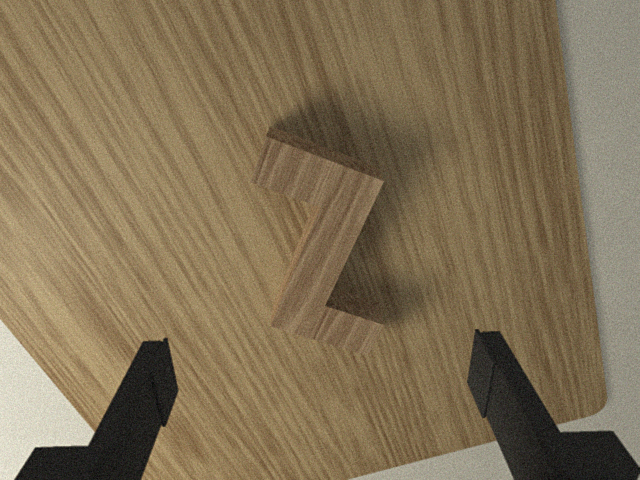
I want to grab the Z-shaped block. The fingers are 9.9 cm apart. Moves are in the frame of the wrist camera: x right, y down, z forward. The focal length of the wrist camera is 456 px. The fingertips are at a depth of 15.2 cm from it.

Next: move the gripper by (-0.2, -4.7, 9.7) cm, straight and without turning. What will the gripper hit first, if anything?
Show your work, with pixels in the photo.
Path of the gripper's tip: (322, 360) to (318, 227)
Height above the table: 13.6 cm to 2.8 cm
Nothing is in the way.
Answer: Nothing

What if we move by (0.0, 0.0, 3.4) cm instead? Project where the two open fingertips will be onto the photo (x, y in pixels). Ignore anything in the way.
(200, 341) and (442, 334)

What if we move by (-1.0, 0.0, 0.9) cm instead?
(152, 357) and (433, 349)

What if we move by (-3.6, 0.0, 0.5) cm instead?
(72, 360) and (361, 352)

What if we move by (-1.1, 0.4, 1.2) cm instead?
(154, 365) and (428, 357)
